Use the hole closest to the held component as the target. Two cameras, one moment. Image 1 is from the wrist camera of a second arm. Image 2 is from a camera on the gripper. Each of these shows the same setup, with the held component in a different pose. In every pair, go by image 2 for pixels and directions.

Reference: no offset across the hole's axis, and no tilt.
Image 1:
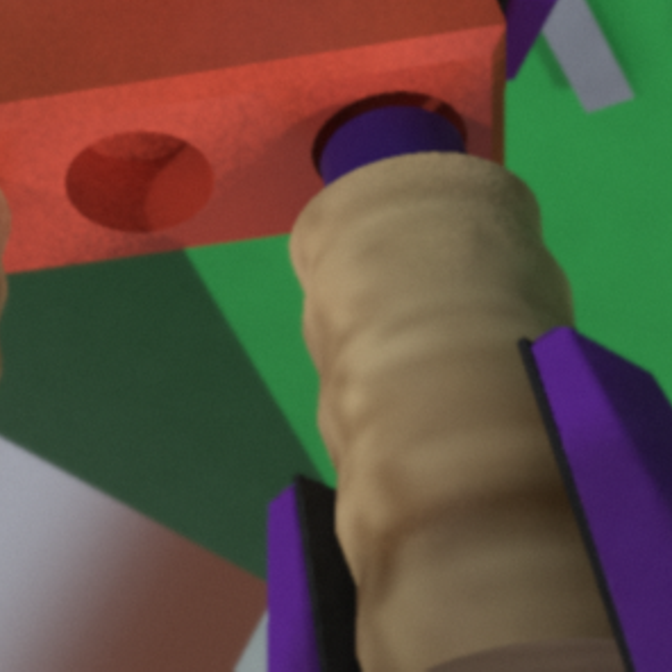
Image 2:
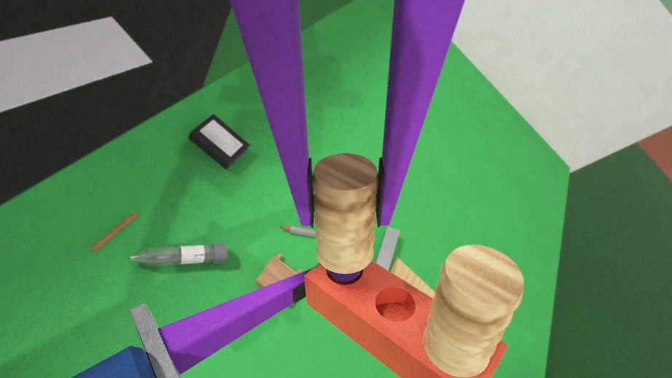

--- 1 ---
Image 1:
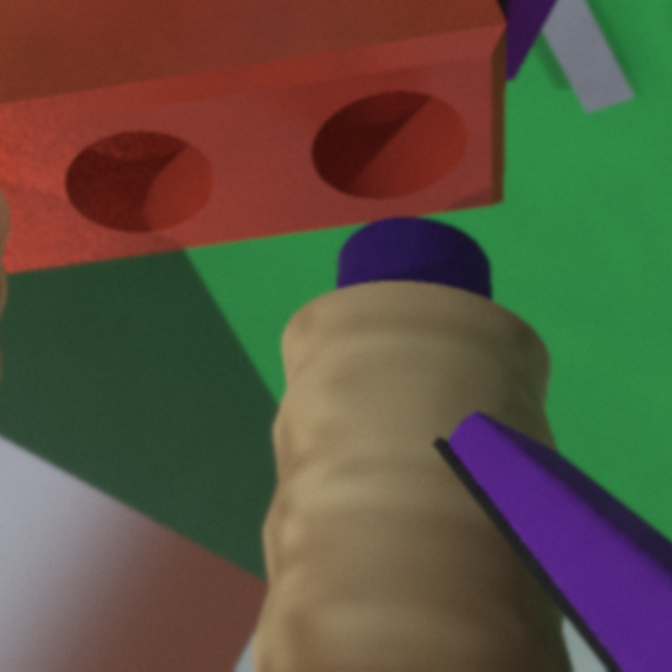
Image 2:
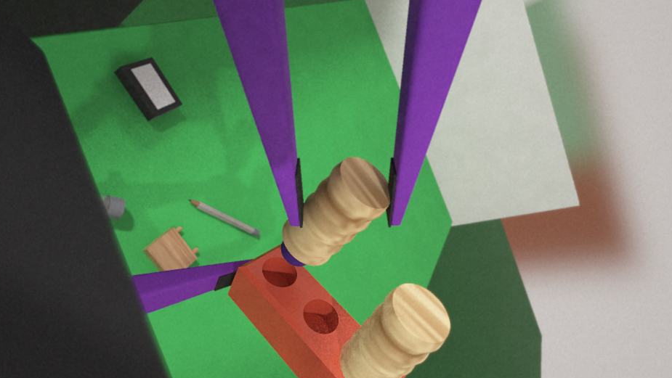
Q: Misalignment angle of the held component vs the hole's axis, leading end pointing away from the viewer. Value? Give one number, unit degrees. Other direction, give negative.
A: +5
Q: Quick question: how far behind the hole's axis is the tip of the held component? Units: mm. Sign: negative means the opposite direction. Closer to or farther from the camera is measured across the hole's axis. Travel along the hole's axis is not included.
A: +3.7
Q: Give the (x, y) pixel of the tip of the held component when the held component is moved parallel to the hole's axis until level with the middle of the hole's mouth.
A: (287, 267)
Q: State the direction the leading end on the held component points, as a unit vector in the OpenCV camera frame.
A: [-0.54, 0.55, 0.63]

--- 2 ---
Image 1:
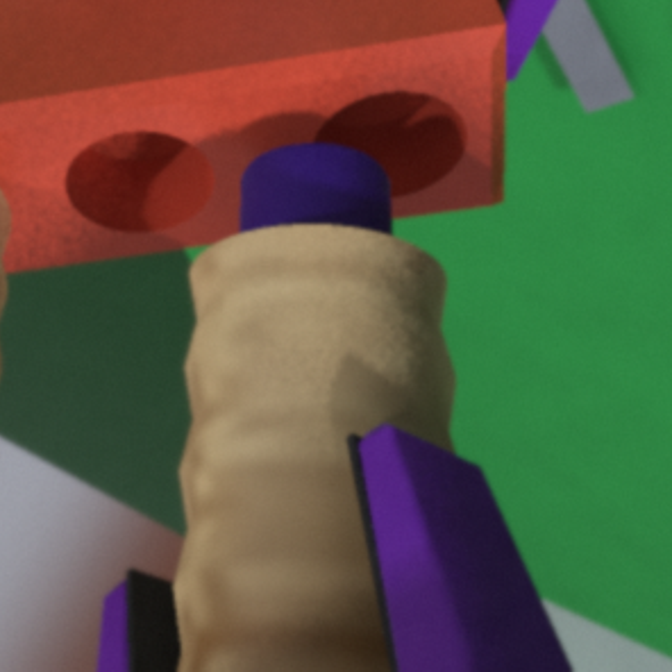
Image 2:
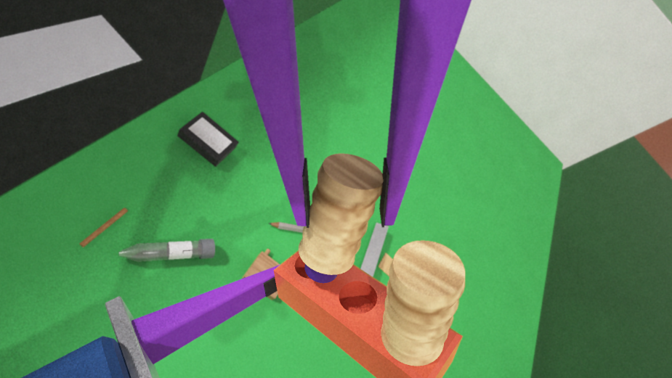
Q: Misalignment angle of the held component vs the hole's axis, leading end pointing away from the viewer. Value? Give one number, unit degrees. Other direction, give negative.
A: -2
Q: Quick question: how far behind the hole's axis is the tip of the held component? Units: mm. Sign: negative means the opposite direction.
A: -7.4
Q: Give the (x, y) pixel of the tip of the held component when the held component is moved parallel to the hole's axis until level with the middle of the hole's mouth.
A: (321, 278)
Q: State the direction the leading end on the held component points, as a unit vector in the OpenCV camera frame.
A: [-0.24, 0.78, 0.58]

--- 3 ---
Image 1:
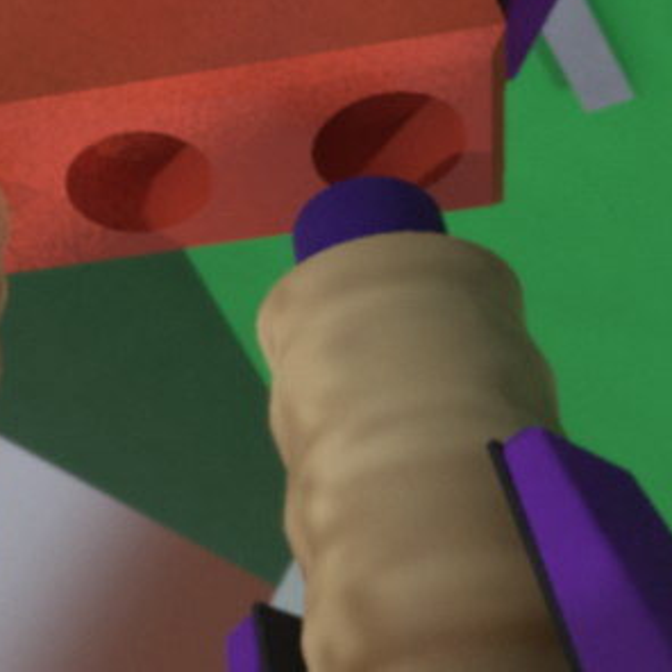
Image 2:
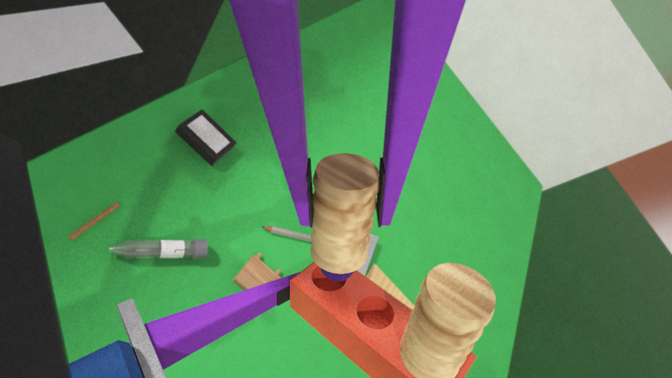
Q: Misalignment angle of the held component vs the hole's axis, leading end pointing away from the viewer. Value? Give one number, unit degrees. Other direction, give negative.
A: 0
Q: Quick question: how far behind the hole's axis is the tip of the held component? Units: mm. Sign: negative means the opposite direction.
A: -2.6
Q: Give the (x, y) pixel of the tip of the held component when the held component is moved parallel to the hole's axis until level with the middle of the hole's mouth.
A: (335, 282)
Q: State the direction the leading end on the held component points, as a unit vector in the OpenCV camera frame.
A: [-0.07, 0.77, 0.64]
